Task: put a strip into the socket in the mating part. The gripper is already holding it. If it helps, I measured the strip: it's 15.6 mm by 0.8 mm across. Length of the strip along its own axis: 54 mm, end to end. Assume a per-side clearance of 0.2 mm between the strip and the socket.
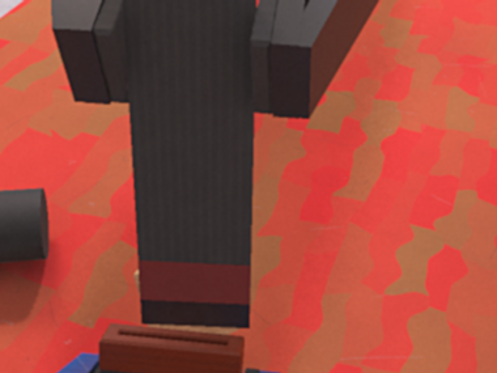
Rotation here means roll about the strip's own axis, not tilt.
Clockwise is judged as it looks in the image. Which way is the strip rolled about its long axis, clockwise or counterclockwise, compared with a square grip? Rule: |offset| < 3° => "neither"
counterclockwise
